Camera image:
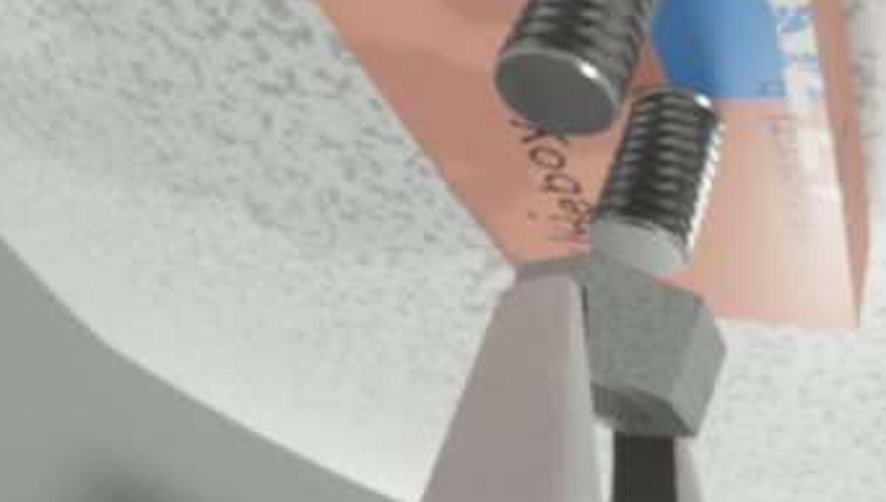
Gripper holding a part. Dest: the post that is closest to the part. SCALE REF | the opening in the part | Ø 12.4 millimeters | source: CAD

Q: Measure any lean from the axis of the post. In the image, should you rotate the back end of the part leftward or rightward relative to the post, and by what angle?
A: Rightward, 3°
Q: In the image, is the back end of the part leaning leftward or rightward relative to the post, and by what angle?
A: Leftward, 3°
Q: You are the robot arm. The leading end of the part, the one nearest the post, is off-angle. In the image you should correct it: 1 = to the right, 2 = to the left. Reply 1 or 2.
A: 2
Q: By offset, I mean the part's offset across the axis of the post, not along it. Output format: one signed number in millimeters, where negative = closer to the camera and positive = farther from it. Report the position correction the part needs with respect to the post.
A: 4.7
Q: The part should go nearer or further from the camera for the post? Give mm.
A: Further, 4.7 mm.
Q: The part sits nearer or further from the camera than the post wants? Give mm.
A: Nearer, 4.7 mm.
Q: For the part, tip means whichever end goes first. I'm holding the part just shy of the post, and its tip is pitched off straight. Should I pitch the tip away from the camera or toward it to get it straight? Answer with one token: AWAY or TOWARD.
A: AWAY
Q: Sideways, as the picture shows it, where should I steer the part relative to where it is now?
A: Further left
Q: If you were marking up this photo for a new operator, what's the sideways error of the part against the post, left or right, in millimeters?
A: Right, 0.8 mm
